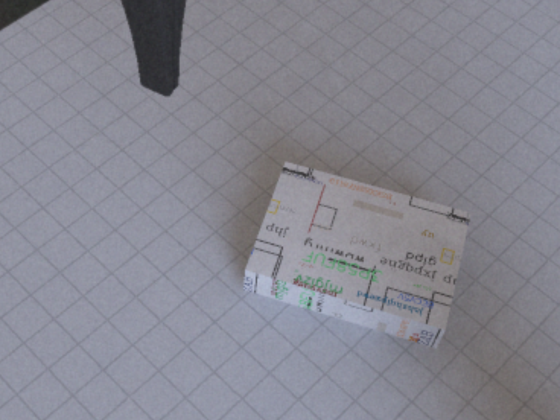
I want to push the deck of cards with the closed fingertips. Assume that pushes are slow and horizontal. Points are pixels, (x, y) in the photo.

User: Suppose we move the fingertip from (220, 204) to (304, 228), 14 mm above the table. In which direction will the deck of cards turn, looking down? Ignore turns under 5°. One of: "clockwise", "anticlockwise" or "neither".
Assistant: neither
